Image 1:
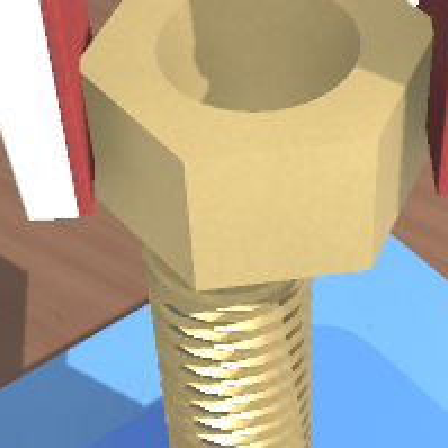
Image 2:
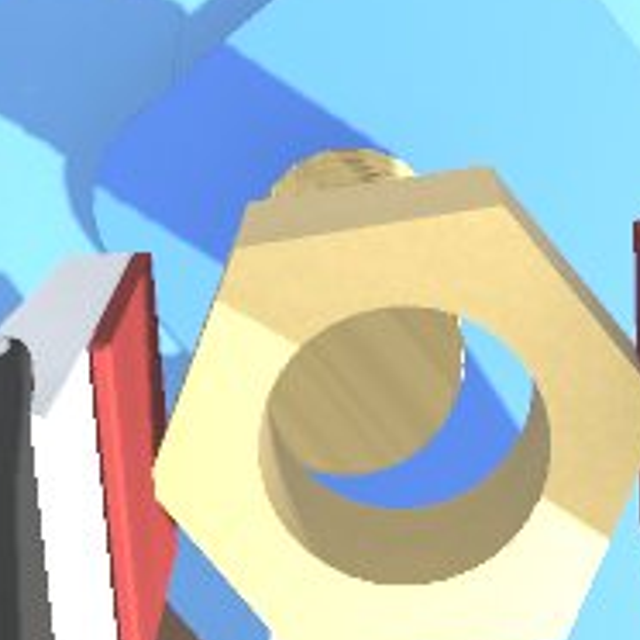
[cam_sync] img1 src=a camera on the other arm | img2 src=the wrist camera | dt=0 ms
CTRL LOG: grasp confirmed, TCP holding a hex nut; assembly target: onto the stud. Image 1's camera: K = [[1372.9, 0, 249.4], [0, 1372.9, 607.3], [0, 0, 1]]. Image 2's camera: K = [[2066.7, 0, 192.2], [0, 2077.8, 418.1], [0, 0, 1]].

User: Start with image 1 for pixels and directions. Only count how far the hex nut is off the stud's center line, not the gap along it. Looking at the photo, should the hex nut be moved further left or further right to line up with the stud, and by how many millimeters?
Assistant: Further left, 4.4 mm
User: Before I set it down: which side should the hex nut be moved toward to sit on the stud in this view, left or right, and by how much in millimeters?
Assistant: Left, 4.4 millimeters
